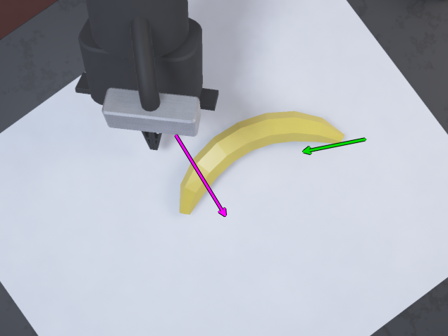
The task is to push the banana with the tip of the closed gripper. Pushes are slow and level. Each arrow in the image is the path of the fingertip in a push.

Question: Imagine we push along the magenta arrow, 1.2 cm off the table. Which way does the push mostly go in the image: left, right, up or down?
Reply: down

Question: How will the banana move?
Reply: It slides, and turns counterclockwise by about 35° (seen from above).
